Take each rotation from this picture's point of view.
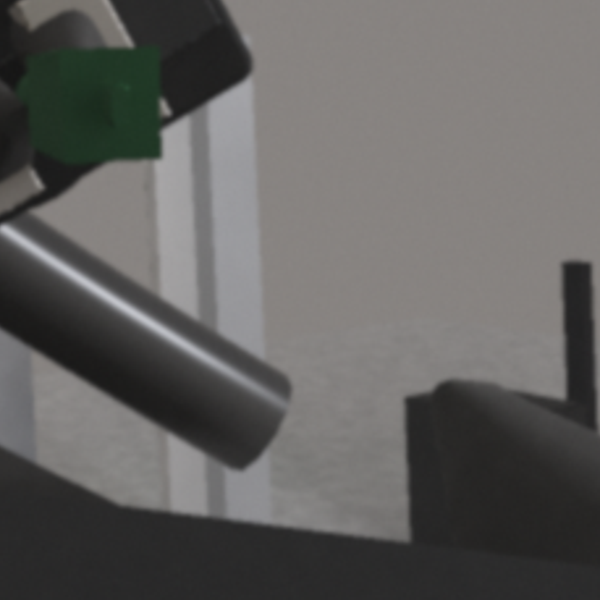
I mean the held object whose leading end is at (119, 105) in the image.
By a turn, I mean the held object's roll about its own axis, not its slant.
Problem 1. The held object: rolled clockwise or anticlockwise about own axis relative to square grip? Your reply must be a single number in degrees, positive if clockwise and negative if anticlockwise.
28
